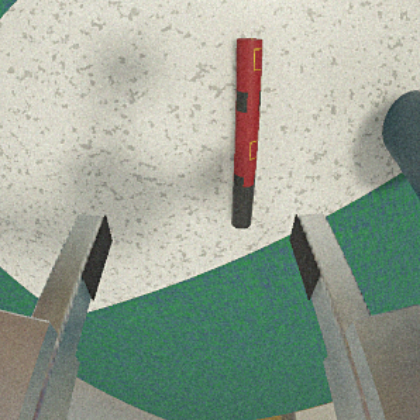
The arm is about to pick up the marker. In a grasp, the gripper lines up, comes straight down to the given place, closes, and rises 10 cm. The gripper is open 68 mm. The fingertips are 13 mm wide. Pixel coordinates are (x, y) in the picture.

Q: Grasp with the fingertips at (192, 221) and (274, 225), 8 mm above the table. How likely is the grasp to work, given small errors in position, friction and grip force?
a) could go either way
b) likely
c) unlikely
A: b
